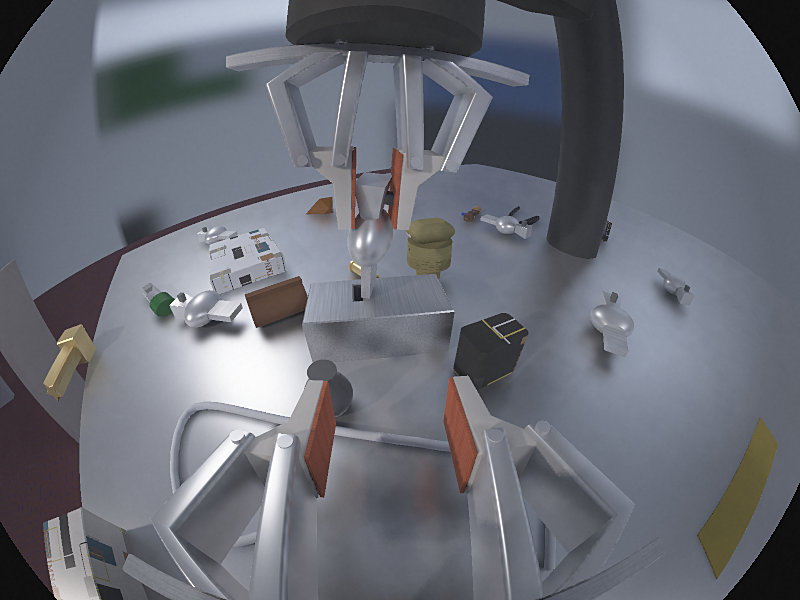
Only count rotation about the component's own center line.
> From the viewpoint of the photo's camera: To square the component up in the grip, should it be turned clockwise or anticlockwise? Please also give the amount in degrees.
anticlockwise, 16°
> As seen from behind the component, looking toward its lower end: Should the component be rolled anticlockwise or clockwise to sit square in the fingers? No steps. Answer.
anticlockwise
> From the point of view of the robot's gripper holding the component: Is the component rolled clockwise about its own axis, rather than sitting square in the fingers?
yes
